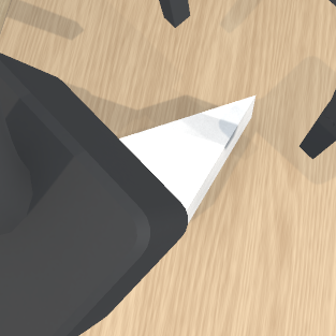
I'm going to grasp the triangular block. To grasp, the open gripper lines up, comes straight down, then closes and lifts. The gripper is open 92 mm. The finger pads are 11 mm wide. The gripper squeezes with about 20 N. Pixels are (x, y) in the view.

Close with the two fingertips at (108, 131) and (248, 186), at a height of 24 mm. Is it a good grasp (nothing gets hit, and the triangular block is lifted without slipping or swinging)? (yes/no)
yes
